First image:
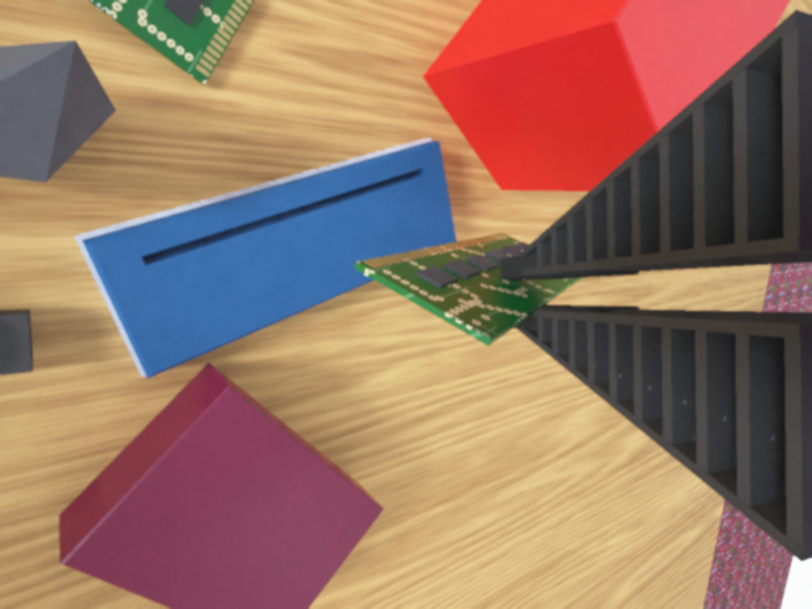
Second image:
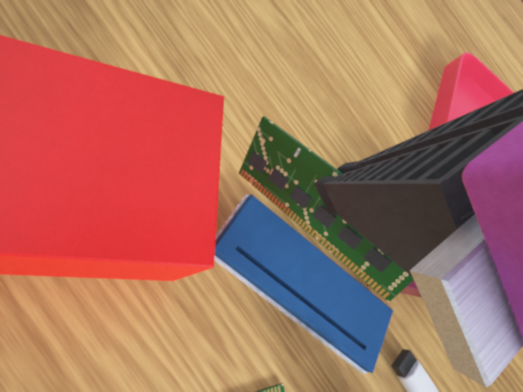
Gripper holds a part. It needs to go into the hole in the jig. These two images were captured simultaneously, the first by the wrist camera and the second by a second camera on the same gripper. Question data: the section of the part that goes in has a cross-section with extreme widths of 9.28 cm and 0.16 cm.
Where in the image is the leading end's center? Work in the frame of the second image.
[306, 230]

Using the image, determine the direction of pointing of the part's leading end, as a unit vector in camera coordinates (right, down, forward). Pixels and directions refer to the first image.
[-0.79, -0.46, 0.39]

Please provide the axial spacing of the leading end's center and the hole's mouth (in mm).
28.1

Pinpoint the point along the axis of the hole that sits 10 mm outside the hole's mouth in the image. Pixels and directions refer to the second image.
[313, 299]

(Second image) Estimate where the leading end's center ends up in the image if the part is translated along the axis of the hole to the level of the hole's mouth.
[279, 240]

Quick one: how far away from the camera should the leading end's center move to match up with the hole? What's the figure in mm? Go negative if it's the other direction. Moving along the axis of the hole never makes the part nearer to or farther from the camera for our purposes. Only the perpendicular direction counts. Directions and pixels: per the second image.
8.2

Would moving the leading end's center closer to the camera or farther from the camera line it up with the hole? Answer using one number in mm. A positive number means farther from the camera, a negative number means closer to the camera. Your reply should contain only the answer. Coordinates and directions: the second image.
8.2

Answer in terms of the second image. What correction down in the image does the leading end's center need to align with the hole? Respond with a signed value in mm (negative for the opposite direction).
33.4

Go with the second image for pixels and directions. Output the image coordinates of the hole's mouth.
[303, 299]

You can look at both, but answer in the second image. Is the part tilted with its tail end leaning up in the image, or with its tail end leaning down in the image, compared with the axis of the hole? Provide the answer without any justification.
up

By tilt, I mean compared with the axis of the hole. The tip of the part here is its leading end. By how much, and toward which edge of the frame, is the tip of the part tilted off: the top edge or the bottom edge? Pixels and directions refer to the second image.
30.0° toward the bottom edge

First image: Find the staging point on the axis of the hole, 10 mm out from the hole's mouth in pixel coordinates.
[319, 210]

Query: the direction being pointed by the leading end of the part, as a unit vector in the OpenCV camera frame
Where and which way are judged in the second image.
[-0.36, 0.74, 0.57]

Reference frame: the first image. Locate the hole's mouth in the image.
[305, 209]

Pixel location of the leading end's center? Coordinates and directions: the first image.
[447, 245]

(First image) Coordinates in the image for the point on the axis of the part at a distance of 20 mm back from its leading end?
[505, 274]

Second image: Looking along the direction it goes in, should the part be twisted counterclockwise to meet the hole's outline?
Yes.

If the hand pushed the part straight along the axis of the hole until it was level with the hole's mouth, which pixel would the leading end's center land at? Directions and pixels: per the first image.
[394, 237]

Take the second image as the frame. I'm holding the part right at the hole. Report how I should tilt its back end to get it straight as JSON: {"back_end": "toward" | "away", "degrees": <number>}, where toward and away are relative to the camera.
{"back_end": "toward", "degrees": 7.6}

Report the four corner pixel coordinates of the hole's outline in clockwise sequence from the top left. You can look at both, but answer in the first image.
[147, 254], [419, 168], [421, 175], [151, 263]

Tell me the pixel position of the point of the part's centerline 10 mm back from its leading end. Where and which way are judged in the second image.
[315, 215]

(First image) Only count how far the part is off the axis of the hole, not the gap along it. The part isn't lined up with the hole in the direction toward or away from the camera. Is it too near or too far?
Too far

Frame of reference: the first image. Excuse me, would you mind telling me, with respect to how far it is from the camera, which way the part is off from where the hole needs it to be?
Too far from the camera
